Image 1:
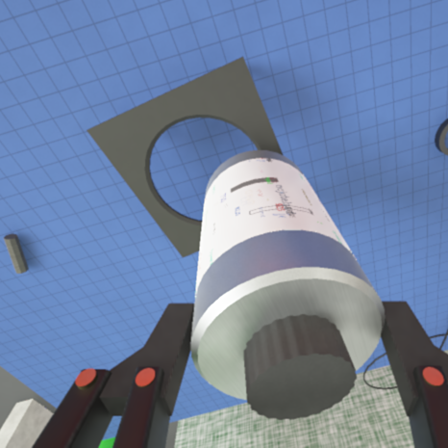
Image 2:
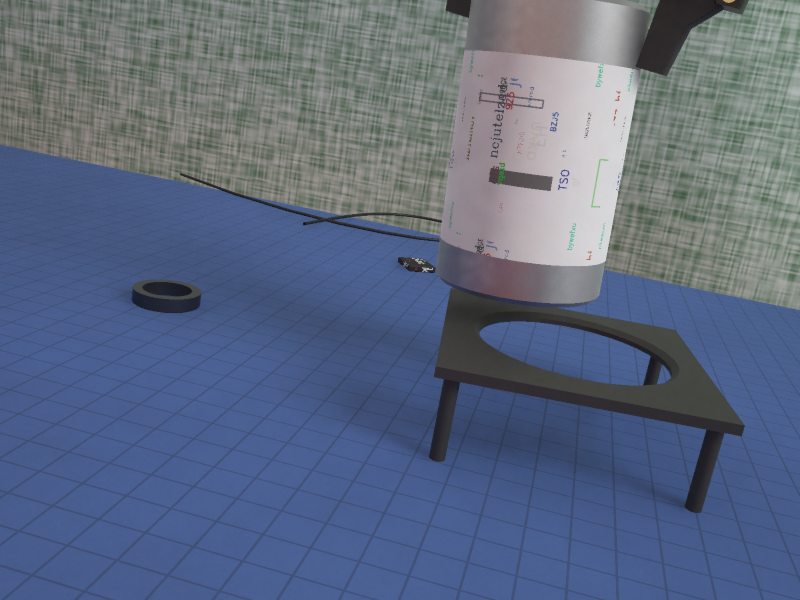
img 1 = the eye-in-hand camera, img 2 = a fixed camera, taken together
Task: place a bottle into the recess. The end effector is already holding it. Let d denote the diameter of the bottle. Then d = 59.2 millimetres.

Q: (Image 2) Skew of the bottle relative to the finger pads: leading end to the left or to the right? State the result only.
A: Right

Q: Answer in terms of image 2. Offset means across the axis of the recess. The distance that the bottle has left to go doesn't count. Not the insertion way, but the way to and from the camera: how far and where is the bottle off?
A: 17 mm too far from the camera

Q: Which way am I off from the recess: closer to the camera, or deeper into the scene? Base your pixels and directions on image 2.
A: Deeper into the scene.

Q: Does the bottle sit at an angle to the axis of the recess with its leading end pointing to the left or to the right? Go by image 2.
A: Right

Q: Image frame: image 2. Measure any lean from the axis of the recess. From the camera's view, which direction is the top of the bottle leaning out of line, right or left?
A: Left

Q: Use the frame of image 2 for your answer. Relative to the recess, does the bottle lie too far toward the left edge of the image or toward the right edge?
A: It lies too far toward the left edge.
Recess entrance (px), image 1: x=207, y=176
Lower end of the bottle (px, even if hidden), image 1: x=257, y=198
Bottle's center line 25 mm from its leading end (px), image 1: x=263, y=221
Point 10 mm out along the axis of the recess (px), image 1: x=206, y=183
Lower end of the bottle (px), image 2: x=515, y=285
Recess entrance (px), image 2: x=575, y=344
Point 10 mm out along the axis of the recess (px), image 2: x=581, y=316
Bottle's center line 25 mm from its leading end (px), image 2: x=526, y=217
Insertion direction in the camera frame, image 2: [-0.16, 0.95, 0.27]
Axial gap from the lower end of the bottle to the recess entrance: 12 mm
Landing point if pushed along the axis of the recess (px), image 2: x=509, y=316
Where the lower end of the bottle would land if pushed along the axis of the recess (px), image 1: x=256, y=190
